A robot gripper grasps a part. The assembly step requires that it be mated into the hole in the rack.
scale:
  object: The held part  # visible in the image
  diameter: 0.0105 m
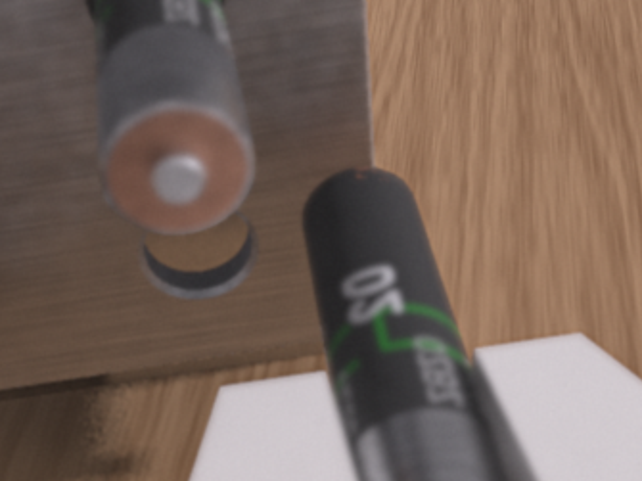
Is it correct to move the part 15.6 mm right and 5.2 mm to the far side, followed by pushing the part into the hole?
Not yet. That move goes the wrong way. Swing the part's tail end 2° right and 2° to the far side, pivoting on its leading end. Shift the part 15.6 mm left and 5.2 mm to the far side. Then slide it straight in.
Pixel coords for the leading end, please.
(358, 214)
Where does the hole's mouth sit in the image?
(198, 251)
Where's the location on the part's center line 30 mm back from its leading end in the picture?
(416, 441)
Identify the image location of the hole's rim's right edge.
(251, 239)
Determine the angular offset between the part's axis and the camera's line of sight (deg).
34°
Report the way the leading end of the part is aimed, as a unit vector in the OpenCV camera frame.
[-0.01, -0.58, 0.81]
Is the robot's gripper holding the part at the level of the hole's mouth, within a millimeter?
no
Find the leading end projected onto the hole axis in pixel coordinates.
(204, 293)
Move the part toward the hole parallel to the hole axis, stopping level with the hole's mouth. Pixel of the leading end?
(345, 173)
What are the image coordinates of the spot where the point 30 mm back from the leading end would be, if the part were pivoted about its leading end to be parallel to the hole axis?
(435, 449)
